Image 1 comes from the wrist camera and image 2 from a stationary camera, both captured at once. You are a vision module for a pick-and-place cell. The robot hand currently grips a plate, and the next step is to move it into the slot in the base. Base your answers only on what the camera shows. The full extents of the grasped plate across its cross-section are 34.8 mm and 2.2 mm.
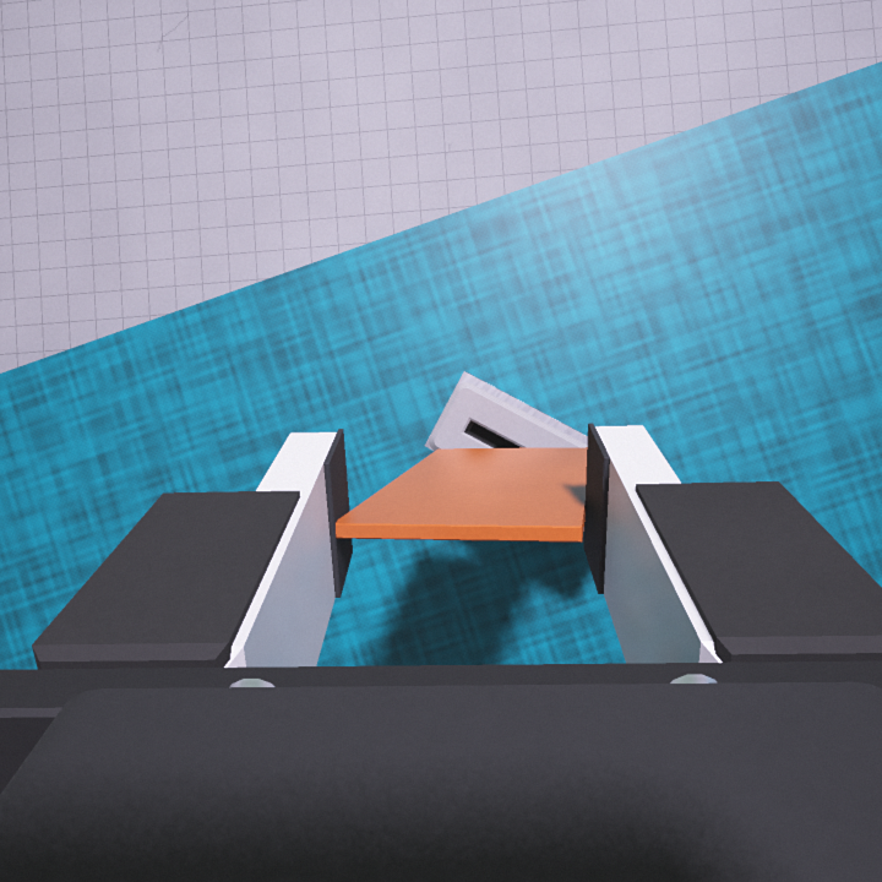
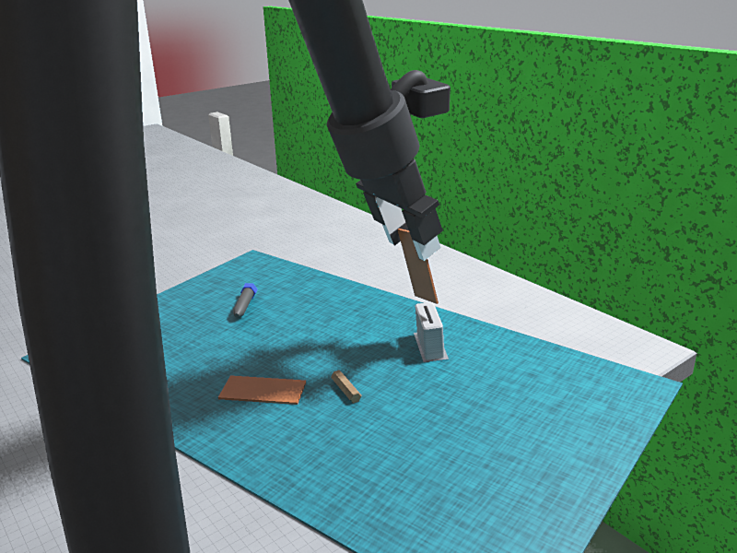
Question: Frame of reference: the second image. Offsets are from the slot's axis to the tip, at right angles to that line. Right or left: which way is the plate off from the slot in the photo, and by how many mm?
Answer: Left, 0.6 mm
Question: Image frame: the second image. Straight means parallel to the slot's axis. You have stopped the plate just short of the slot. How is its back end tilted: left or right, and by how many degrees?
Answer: Left, 9°
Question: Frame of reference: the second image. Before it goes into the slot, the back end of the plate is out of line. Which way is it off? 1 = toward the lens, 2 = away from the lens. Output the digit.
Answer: 2
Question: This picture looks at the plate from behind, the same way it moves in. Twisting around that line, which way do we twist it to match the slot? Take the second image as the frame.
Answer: Clockwise.
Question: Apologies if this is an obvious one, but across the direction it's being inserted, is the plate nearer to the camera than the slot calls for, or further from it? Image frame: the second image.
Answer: further
